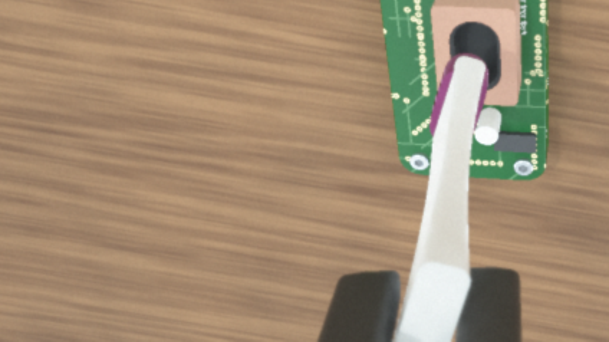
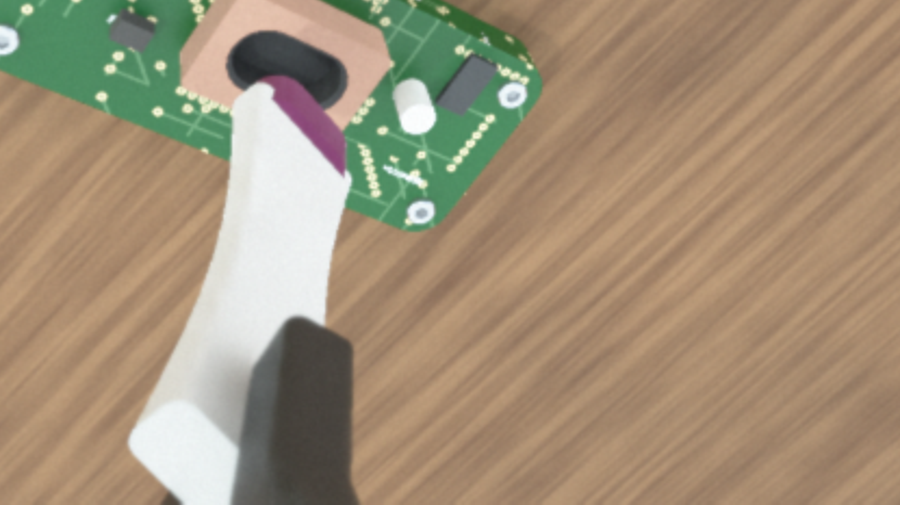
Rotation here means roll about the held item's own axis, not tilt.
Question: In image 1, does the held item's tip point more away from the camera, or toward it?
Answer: away
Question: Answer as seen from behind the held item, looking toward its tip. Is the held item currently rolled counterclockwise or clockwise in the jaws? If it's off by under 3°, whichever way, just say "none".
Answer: clockwise
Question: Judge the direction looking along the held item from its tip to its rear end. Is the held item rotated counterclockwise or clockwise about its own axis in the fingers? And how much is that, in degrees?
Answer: counterclockwise, 18°
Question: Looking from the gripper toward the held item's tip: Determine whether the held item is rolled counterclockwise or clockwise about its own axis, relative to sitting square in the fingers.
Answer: clockwise
